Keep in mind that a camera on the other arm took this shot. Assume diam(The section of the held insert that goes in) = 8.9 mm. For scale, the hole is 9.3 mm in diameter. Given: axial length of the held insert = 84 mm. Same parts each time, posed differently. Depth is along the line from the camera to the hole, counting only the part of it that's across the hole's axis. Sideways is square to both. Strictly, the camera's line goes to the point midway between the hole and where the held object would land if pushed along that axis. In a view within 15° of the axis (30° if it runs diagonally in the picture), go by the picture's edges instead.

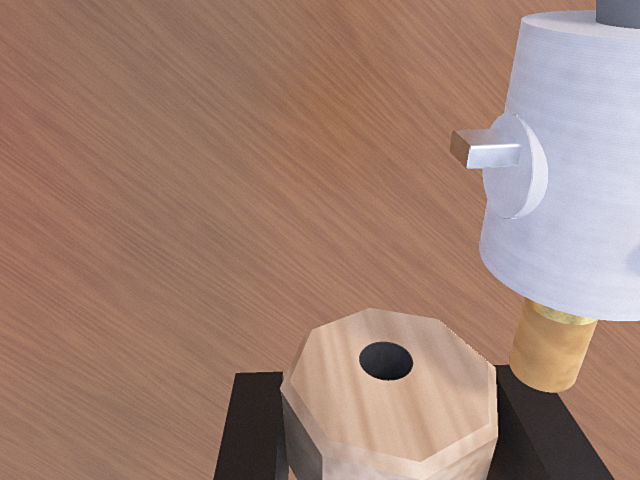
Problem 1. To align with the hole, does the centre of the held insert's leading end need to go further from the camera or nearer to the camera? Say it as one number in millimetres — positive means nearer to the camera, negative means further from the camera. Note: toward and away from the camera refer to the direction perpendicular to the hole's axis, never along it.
-5.7
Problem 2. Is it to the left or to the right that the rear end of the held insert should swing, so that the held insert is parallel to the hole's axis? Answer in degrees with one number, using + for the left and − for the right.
0
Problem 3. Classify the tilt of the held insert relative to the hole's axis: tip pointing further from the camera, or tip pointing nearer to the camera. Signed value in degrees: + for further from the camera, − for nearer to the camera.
0
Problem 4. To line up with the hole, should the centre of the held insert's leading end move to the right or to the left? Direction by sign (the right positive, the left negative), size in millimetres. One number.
-23.2
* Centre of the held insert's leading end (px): [541, 369]

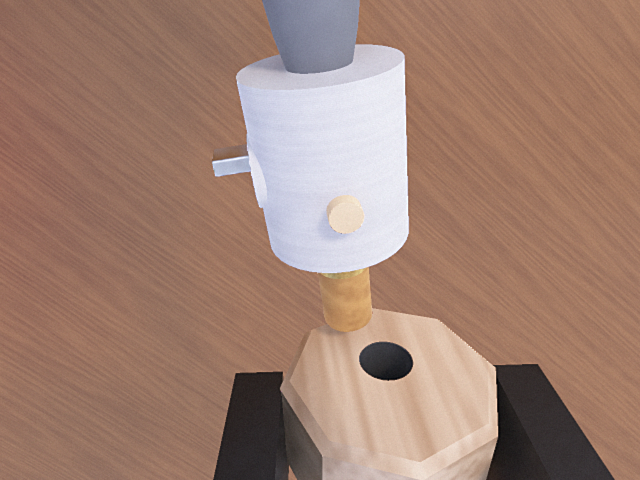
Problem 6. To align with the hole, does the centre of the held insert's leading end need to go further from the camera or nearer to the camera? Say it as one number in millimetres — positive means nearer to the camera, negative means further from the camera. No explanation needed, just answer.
5.9
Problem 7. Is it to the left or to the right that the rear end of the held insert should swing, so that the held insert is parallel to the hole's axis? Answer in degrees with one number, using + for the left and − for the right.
-6
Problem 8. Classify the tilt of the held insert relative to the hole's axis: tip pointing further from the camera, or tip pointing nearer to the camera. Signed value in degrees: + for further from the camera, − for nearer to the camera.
2
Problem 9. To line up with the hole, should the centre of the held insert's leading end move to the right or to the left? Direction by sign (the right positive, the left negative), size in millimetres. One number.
7.2
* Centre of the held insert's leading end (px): [348, 315]

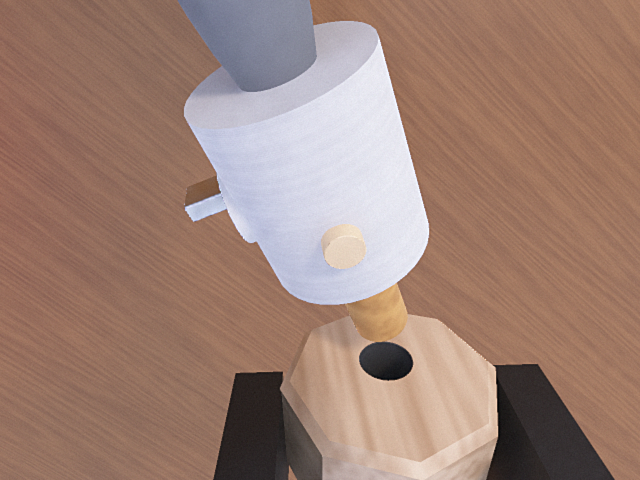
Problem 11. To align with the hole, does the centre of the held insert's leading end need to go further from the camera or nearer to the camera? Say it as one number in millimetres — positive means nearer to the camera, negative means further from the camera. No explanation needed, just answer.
-0.7
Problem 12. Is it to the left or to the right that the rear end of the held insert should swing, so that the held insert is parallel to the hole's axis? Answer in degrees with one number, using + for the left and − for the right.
-17
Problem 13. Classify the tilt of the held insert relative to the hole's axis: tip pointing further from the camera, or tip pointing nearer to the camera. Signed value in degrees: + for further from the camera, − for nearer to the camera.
13
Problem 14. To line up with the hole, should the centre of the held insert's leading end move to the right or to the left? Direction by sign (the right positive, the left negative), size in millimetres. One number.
1.2
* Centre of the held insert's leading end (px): [382, 320]

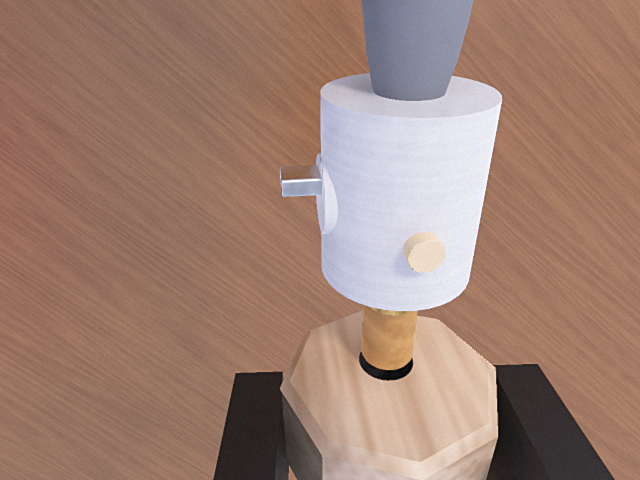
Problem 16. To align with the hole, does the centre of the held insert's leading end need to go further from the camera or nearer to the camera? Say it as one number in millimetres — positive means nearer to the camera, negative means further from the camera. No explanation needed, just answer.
0.0
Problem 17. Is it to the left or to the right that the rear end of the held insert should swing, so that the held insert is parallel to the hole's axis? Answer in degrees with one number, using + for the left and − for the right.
0
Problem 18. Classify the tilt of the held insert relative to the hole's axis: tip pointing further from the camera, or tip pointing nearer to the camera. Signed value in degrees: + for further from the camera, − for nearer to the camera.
0
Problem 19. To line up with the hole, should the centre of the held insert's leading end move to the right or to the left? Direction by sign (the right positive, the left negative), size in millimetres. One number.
0.0
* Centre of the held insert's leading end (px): [386, 352]

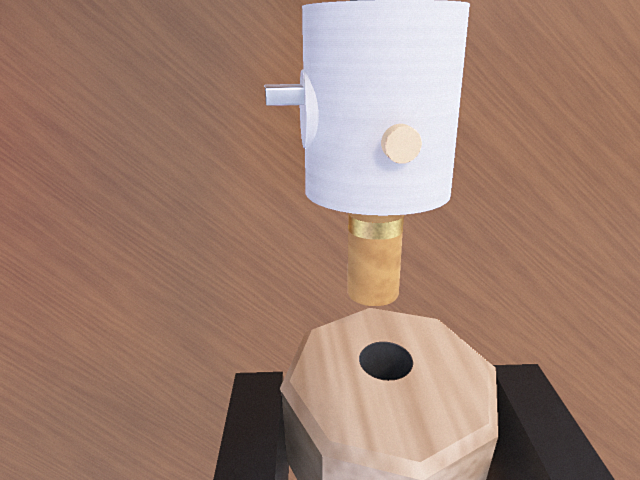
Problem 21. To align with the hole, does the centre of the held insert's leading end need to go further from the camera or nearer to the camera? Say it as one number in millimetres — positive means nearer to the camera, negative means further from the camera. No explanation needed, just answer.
4.1
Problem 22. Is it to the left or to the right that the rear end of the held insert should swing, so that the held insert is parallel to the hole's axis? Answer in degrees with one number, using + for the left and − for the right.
-1
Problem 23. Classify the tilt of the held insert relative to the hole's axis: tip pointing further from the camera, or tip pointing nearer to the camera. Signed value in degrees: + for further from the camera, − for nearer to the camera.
-8
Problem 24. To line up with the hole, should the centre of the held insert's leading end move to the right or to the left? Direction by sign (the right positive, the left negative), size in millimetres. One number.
3.1
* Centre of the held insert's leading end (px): [372, 293]

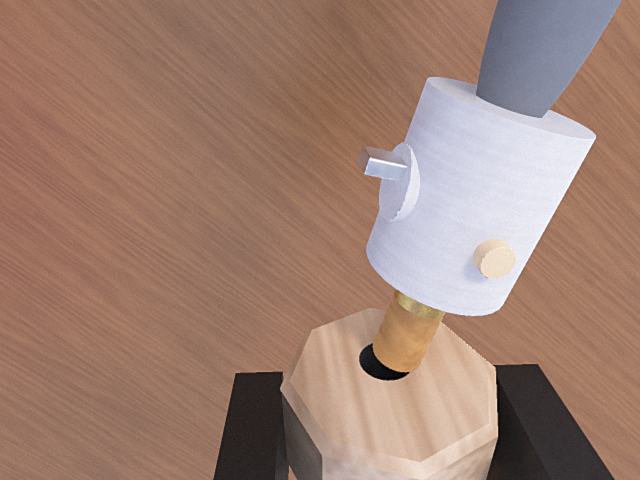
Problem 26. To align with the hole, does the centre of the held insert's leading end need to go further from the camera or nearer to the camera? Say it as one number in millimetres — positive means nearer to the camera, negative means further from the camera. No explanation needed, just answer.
0.4
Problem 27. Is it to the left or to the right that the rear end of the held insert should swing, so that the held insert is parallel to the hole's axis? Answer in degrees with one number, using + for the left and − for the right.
15
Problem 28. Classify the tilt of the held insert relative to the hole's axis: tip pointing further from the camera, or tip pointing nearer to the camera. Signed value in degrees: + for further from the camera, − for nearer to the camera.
-5
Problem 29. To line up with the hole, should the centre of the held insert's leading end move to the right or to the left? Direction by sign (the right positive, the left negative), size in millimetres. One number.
-1.6
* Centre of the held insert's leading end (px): [395, 354]

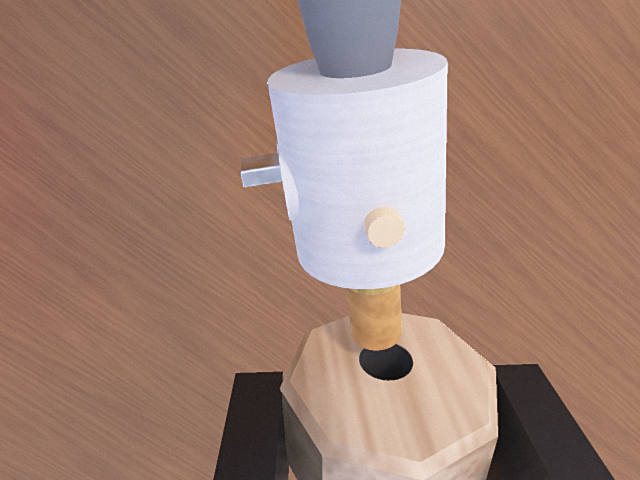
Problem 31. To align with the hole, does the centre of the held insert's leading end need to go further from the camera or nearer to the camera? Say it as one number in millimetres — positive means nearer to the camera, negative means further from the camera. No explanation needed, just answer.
1.5
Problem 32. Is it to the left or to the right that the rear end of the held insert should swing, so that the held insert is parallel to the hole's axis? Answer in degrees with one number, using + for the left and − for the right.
-6
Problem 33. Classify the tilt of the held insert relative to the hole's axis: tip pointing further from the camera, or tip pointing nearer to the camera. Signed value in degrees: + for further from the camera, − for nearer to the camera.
1
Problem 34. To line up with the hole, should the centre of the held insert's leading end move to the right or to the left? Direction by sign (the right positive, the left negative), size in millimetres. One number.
2.0
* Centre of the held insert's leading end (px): [376, 333]

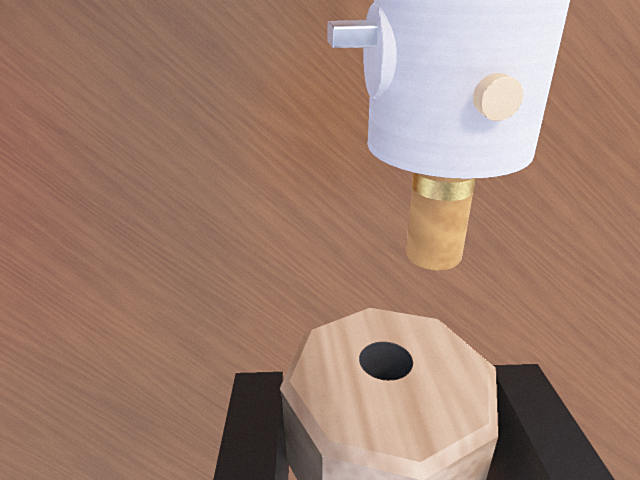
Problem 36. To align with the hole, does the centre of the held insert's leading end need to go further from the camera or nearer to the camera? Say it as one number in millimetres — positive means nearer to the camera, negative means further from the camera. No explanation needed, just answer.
4.3
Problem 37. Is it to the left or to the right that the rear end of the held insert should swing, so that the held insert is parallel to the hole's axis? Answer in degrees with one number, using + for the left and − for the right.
0
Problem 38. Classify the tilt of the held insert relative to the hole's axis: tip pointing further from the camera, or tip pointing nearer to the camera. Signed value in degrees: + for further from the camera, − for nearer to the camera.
0
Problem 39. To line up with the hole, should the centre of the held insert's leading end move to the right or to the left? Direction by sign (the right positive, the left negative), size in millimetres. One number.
-5.9
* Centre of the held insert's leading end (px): [433, 255]
